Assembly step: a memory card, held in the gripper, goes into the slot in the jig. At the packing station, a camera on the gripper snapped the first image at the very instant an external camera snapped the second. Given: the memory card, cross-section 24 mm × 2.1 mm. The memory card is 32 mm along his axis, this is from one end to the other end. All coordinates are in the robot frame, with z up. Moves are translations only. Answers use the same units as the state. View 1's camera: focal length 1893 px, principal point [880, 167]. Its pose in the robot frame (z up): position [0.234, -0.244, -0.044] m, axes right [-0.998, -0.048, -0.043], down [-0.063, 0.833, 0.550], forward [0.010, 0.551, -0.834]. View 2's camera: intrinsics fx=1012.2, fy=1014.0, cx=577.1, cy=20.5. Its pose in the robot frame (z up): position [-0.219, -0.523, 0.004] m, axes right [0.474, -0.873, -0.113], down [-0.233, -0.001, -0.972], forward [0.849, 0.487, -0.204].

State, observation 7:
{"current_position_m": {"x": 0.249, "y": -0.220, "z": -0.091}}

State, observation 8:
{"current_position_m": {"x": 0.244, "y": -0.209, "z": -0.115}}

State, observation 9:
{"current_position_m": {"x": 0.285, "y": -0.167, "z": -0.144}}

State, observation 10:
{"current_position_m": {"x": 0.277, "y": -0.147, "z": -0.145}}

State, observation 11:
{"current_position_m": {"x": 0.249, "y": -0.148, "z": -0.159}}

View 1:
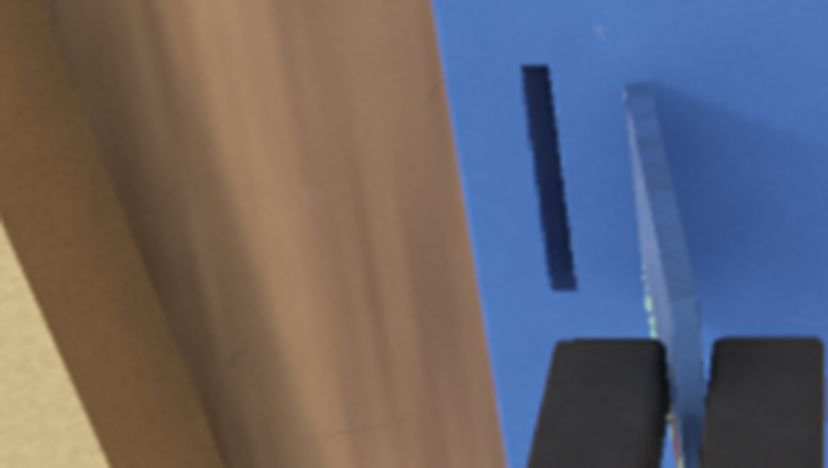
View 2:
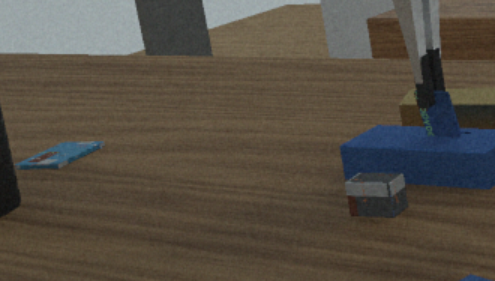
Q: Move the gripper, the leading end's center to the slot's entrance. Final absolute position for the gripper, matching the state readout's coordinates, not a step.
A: {"x": 0.258, "y": -0.149, "z": -0.159}
